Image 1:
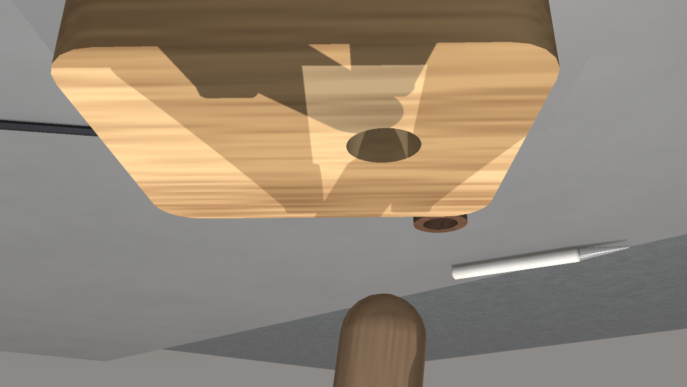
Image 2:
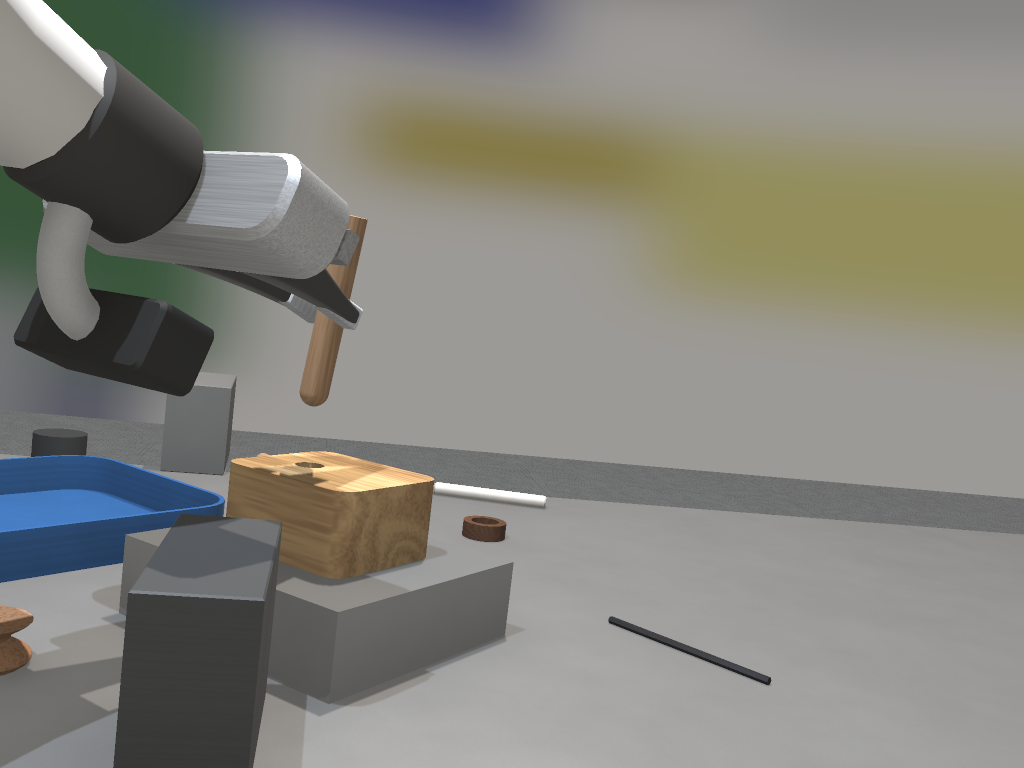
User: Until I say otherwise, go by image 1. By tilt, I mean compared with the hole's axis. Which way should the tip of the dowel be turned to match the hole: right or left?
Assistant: Left

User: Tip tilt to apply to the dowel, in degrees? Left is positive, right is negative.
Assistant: +8°

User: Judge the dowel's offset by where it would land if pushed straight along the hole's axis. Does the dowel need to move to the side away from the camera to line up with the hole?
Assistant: Yes

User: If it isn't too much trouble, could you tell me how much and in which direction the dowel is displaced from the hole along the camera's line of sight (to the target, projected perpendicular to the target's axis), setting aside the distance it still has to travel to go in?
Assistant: 3.0 mm toward the camera
